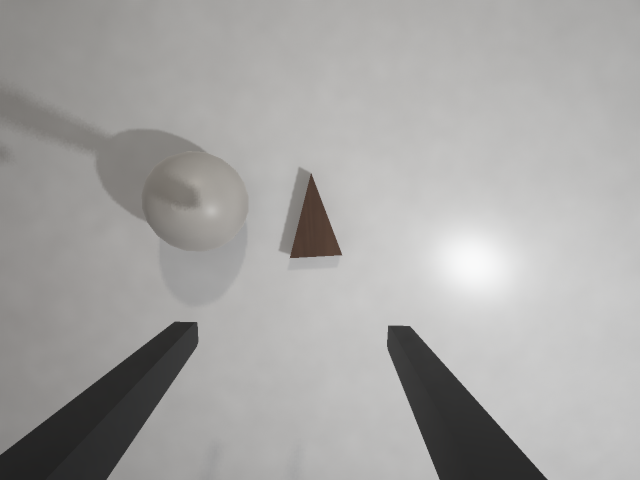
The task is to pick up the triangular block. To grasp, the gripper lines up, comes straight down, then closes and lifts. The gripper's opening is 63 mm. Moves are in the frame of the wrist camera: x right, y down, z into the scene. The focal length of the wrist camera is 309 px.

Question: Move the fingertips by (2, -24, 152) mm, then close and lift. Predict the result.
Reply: It's held firmly, and lifts cleanly.

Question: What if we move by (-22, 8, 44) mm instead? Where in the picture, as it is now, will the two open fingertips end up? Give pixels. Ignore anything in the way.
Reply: (188, 321) and (320, 324)

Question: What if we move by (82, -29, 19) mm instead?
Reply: (426, 244) and (584, 248)

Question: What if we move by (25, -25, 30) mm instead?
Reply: (283, 252) and (429, 255)

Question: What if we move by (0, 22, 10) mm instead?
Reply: (208, 385) and (381, 388)
